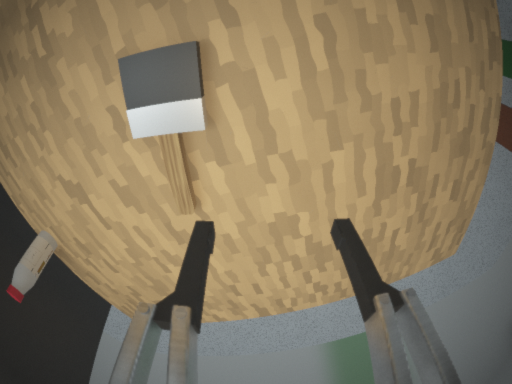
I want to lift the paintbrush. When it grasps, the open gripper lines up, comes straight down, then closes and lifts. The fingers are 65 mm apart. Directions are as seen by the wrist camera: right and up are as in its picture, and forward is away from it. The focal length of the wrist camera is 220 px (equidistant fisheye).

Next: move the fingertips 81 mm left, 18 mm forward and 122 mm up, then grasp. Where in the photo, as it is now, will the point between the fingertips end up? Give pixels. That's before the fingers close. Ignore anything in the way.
[162, 56]

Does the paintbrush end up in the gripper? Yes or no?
No
